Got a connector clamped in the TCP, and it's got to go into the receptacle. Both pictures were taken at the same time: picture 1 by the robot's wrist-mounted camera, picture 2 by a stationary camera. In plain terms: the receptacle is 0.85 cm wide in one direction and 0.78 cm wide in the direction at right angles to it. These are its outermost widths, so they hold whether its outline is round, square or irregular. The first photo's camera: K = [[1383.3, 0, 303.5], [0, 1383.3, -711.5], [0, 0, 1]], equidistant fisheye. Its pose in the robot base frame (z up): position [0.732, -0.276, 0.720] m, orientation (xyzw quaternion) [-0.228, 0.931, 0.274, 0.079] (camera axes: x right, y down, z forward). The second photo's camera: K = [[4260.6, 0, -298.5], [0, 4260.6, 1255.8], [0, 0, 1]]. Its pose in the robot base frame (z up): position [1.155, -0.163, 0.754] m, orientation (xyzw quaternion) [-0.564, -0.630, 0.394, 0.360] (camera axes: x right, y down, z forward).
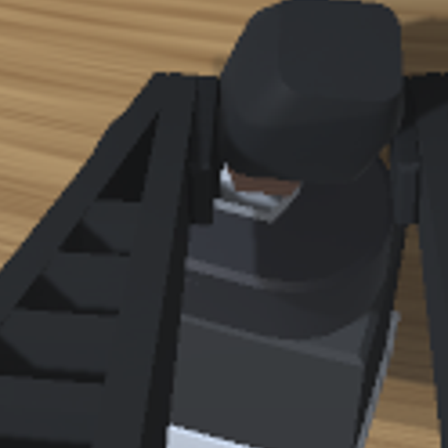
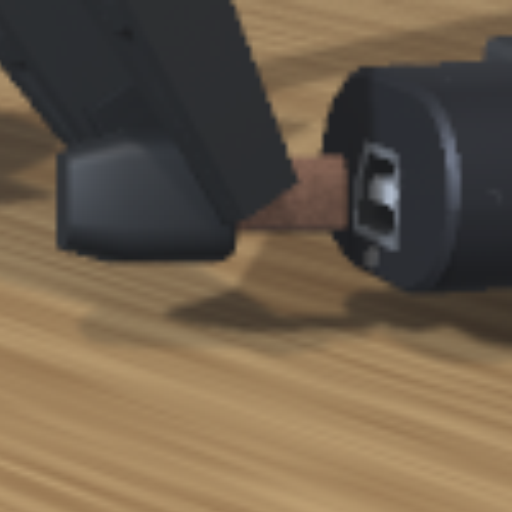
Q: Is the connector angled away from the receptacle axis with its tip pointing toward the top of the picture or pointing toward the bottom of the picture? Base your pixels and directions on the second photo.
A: down
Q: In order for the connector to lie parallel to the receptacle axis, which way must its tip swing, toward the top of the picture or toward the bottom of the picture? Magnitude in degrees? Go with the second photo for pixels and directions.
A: up, 2.2 degrees
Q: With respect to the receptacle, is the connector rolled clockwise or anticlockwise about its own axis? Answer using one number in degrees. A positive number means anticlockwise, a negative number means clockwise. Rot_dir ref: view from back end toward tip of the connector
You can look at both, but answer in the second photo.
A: +15.7
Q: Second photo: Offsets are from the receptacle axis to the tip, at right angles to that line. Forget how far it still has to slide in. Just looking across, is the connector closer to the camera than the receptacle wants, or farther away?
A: farther away
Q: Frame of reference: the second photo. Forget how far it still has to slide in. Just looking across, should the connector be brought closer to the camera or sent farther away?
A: closer
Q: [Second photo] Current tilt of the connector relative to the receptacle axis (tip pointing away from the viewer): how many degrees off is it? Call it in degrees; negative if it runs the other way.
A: -14.5
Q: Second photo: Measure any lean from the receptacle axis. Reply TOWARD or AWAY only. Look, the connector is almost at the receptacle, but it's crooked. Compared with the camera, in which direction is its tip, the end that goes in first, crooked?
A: TOWARD
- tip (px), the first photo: (263, 163)
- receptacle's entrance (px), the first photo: (252, 174)
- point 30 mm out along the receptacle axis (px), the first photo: (242, 42)
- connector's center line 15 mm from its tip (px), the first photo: (299, 110)
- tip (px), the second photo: (340, 194)
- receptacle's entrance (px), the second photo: (378, 194)
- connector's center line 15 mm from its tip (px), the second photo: (199, 196)
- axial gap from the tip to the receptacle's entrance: 4 mm
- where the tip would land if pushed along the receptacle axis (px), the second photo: (372, 192)
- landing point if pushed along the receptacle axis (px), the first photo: (263, 177)
